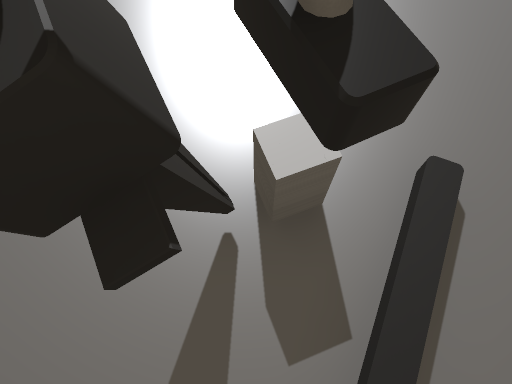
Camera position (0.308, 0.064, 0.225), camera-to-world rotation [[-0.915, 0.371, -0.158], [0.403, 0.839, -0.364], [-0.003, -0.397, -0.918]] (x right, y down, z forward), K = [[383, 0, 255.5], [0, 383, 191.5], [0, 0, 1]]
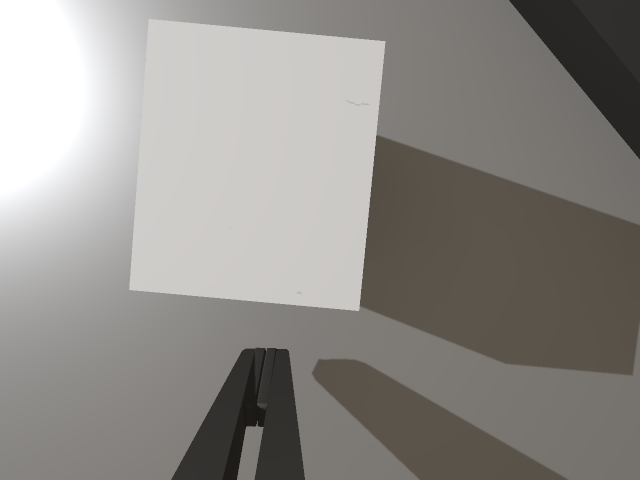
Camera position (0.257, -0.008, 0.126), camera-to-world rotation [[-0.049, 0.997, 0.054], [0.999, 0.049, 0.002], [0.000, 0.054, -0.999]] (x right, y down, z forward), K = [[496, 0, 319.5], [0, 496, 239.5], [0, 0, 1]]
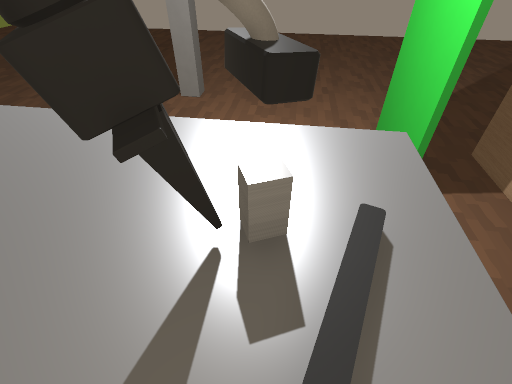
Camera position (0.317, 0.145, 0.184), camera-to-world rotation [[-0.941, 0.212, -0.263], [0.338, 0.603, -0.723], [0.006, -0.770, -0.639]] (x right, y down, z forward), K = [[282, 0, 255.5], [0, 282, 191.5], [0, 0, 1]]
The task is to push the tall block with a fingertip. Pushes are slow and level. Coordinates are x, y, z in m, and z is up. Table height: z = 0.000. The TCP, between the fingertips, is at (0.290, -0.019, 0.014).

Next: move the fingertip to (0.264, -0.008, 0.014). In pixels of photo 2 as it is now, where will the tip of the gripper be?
(318, 246)

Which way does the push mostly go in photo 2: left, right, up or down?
up

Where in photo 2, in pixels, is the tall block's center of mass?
(276, 182)

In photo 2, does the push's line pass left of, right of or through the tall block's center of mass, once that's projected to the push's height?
Right of it

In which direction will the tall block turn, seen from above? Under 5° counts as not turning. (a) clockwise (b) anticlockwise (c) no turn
b
